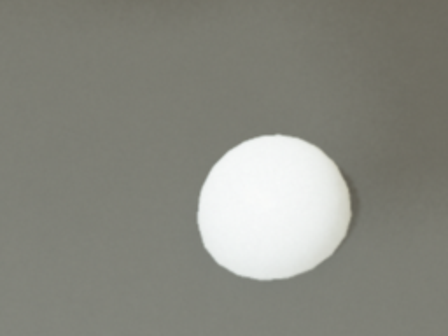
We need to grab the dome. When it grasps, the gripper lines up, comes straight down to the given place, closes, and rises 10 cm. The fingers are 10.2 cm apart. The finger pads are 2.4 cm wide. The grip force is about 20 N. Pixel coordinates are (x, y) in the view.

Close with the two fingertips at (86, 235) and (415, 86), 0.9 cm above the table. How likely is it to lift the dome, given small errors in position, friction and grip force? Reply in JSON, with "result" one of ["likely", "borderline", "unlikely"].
{"result": "borderline"}
